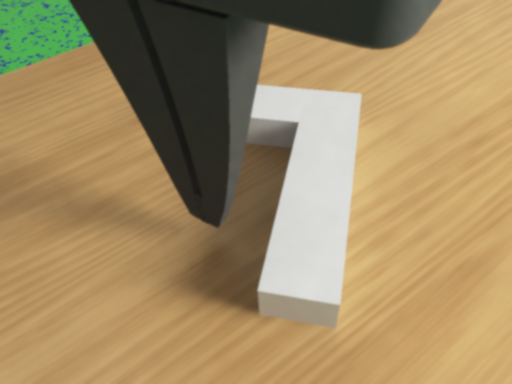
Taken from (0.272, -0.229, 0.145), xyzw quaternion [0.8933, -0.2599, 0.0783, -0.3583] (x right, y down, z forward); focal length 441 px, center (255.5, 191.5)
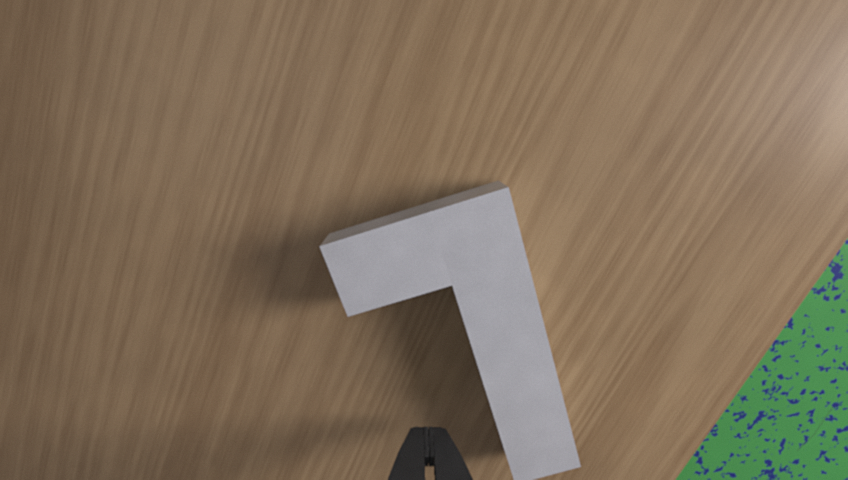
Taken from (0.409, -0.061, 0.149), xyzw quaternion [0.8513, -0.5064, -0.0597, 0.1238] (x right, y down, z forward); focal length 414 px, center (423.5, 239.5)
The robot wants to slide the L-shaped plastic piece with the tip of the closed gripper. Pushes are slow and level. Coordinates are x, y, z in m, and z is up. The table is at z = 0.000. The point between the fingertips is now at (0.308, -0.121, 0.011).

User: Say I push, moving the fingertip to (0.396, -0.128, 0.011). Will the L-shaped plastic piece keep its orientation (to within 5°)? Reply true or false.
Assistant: false
